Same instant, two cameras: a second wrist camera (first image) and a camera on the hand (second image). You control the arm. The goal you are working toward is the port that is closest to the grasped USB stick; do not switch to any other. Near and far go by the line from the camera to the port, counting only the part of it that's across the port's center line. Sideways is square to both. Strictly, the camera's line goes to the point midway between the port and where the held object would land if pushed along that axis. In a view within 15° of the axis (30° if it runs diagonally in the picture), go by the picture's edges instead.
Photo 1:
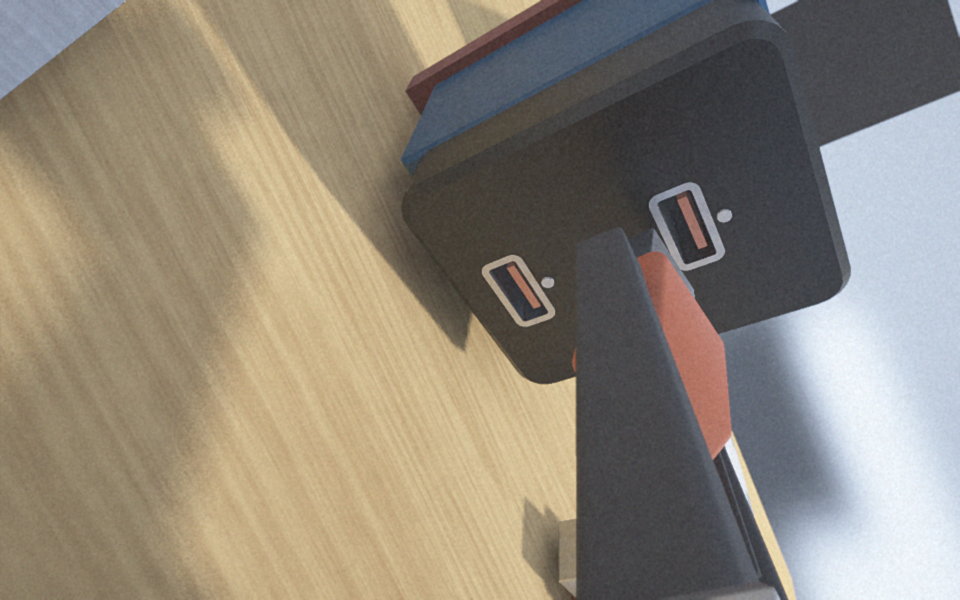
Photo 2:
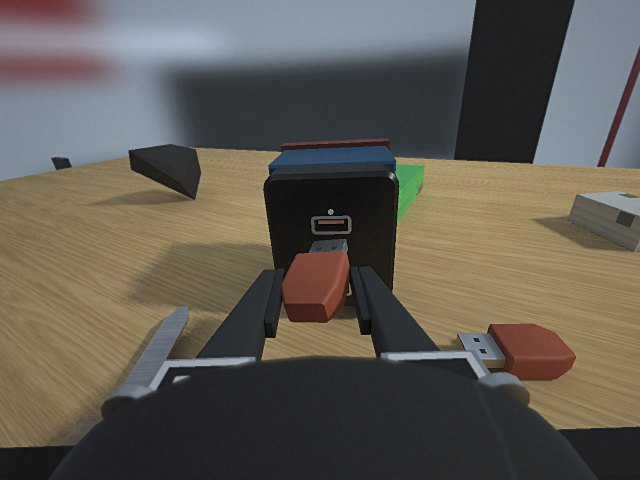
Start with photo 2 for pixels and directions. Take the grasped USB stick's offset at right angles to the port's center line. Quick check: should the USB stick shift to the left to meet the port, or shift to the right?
It should shift to the left.

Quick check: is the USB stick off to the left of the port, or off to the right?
It's off to the right.

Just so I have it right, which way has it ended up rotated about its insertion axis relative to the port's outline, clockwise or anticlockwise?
Anticlockwise

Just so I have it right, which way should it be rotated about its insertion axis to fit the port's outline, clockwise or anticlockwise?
Clockwise

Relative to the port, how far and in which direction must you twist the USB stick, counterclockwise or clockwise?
Twist it 9° clockwise.

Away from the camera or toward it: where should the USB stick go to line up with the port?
Toward it

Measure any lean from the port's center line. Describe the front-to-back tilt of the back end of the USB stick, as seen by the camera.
Leaning away from the camera

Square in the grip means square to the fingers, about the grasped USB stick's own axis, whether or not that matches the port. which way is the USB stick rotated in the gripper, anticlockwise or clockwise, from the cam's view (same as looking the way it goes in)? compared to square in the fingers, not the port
anticlockwise

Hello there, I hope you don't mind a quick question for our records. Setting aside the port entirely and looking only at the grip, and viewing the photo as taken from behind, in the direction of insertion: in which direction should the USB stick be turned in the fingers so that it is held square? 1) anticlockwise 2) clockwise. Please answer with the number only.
2

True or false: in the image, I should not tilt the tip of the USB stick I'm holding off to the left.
False

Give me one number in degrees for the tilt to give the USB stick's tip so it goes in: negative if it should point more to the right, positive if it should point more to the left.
+8°

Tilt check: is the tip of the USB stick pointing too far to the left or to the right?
right
